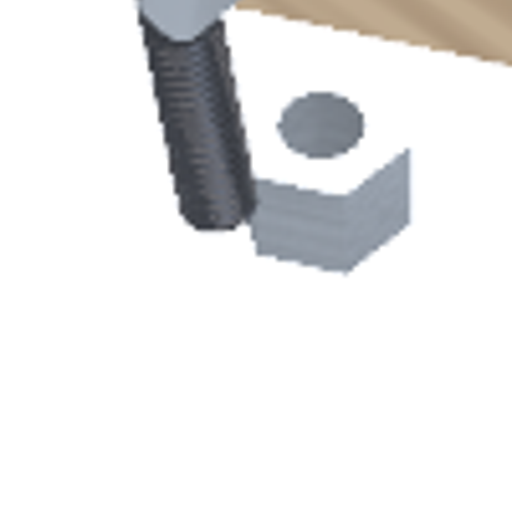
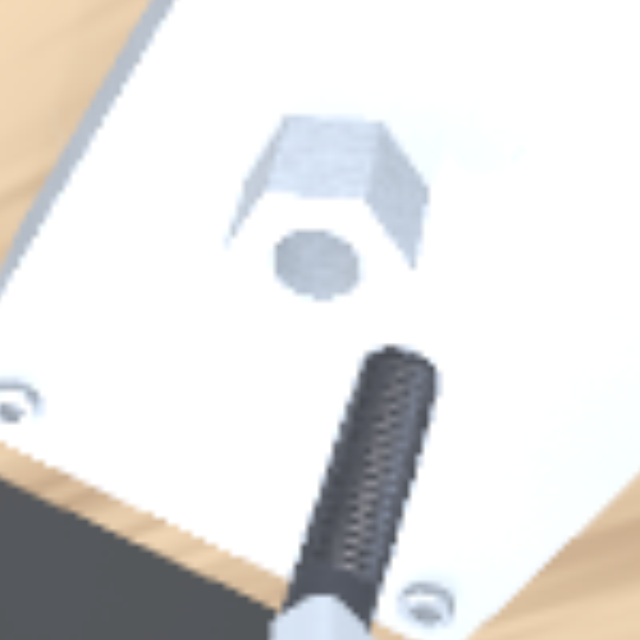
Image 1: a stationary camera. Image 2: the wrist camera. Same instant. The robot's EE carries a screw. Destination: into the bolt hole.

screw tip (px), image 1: (218, 205)
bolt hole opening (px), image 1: (321, 125)
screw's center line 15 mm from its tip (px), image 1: (189, 58)
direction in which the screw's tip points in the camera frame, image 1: [0.14, 0.77, 0.62]
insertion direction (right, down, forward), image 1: [0.04, 0.72, 0.69]
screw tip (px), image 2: (401, 372)
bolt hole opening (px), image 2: (316, 264)
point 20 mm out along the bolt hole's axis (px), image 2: (263, 477)
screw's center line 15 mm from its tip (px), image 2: (349, 541)
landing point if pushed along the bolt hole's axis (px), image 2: (401, 367)
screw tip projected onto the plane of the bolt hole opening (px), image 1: (219, 210)
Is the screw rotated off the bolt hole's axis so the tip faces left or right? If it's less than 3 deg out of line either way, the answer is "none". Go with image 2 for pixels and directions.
right
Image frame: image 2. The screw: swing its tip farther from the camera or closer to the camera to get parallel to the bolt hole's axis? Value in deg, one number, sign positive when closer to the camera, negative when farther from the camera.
-6
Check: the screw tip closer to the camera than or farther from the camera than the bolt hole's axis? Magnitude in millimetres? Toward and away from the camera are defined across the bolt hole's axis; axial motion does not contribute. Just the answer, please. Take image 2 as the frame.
farther, 8.0 mm
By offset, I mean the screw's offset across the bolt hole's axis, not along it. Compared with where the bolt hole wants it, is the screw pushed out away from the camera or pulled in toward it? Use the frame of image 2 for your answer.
Pushed out
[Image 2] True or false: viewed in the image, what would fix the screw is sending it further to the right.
False
